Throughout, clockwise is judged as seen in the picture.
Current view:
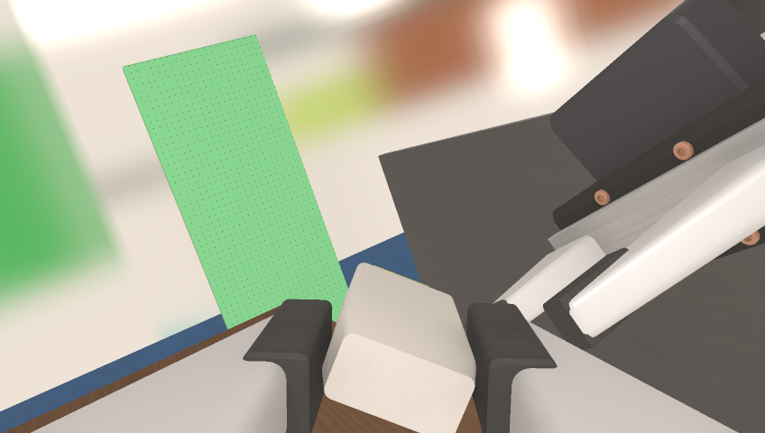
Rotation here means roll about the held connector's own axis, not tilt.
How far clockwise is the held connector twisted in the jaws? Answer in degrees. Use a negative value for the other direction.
21

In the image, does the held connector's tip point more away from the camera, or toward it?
Away
